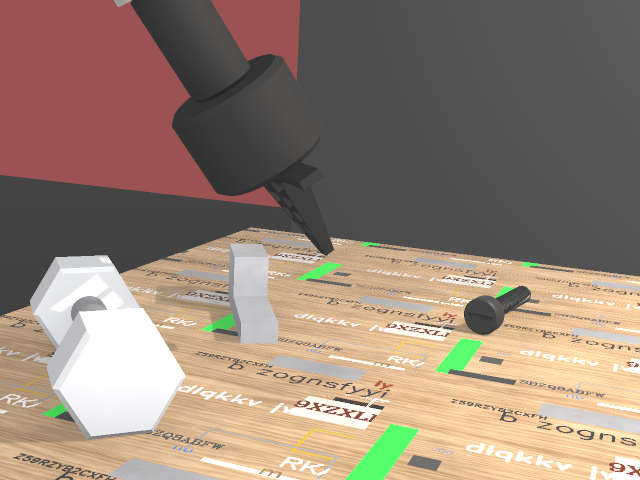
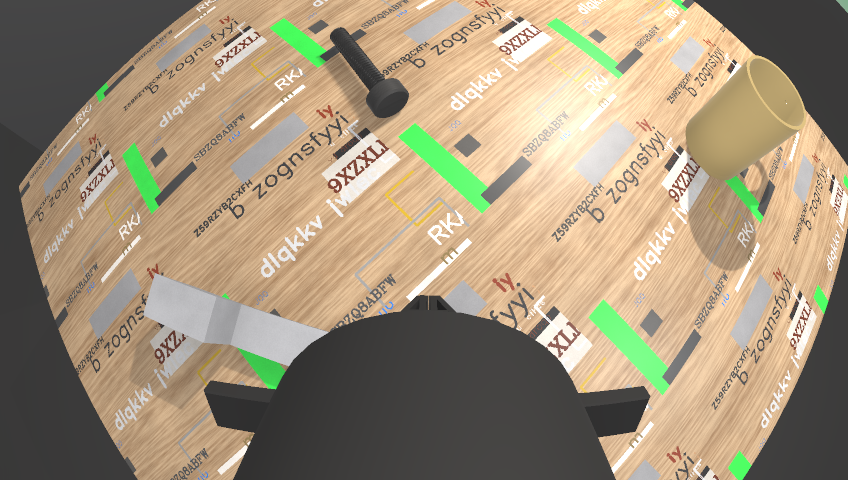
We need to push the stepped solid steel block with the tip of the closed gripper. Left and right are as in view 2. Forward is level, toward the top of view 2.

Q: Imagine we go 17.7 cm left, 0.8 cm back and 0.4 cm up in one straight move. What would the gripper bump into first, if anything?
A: Nothing
